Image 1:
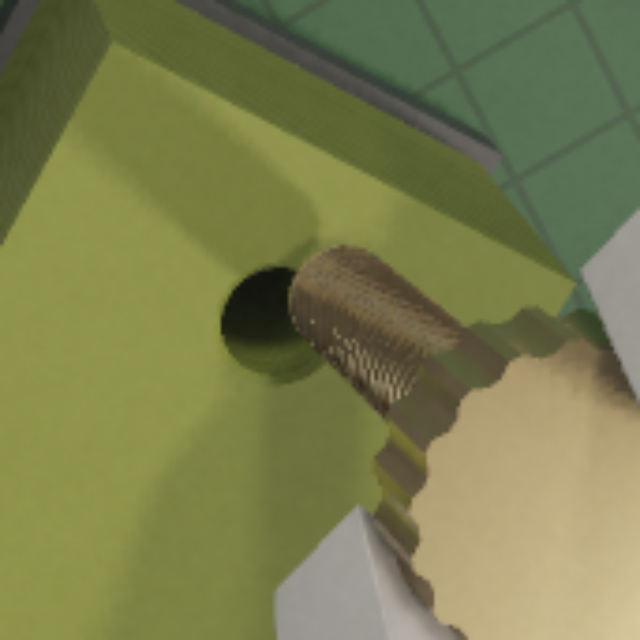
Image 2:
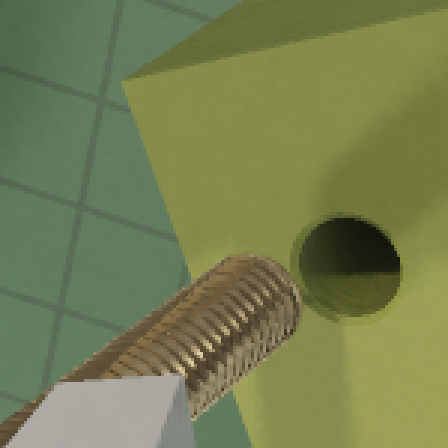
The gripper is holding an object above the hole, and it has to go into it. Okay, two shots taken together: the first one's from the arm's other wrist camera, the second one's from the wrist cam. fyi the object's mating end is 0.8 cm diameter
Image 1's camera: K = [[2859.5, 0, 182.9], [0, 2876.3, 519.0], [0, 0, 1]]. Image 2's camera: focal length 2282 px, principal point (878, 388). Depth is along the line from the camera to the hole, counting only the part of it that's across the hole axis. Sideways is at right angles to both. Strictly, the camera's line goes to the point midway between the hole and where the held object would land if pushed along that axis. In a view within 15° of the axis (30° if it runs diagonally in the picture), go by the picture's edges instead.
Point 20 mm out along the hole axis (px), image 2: (267, 361)
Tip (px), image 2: (257, 298)
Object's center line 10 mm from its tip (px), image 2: (197, 346)
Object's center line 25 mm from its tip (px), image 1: (441, 387)
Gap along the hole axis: 6.4 mm
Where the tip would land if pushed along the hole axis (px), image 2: (283, 271)
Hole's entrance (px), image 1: (278, 324)
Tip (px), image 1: (340, 297)
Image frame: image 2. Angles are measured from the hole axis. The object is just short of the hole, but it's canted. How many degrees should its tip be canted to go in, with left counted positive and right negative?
+7°
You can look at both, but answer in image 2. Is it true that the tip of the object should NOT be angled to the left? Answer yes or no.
no
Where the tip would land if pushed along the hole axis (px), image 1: (324, 269)
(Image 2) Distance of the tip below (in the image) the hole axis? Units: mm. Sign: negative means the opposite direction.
+0.3
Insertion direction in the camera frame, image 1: [-0.13, -0.39, 0.91]
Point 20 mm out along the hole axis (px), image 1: (326, 424)
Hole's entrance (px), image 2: (348, 269)
